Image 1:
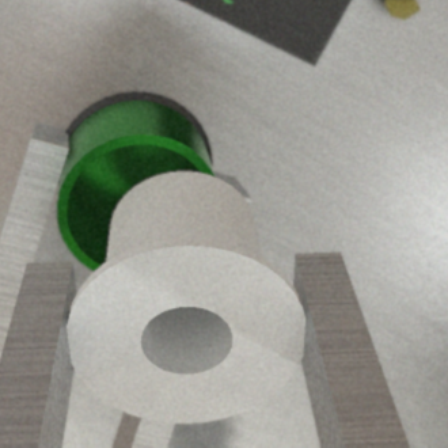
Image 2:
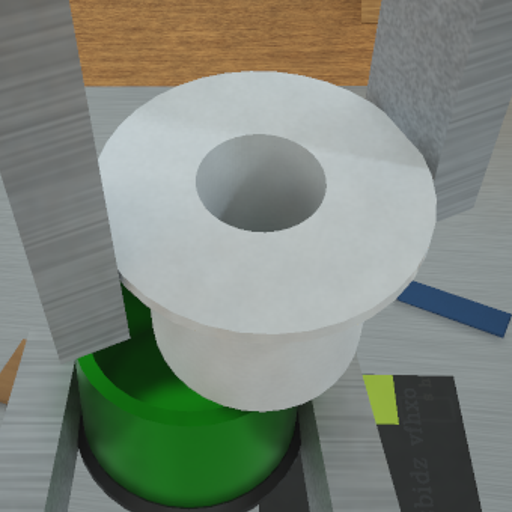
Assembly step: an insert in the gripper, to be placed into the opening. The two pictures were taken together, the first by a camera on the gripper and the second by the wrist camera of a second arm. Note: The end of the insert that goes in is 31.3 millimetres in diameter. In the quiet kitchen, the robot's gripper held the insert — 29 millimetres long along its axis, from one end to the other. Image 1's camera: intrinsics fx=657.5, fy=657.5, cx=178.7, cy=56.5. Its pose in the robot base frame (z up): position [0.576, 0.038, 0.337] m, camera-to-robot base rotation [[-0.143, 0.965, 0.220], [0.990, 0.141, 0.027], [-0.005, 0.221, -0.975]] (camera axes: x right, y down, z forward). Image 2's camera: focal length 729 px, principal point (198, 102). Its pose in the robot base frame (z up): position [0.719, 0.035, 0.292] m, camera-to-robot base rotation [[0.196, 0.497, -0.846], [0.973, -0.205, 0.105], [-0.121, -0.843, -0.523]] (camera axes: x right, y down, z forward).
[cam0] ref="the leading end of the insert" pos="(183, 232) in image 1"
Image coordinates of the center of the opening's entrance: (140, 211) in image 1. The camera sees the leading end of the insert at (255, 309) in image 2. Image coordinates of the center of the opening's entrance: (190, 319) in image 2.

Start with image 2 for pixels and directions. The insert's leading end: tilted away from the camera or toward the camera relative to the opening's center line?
away
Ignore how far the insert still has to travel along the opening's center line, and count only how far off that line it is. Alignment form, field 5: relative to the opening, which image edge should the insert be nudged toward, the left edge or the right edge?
Left edge
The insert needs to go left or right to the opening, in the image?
Left
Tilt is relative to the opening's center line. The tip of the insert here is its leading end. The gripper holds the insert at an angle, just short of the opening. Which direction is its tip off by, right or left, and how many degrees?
Right, 2 degrees
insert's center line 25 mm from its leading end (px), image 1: (186, 322)
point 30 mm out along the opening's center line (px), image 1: (149, 299)
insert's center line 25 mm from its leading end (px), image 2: (259, 201)
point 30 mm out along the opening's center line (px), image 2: (191, 165)
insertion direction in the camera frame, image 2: [-0.01, 0.84, 0.55]
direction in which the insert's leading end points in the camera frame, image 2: [0.03, 0.74, 0.67]
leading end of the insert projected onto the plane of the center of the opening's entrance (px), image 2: (254, 323)
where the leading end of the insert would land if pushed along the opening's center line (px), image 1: (181, 224)
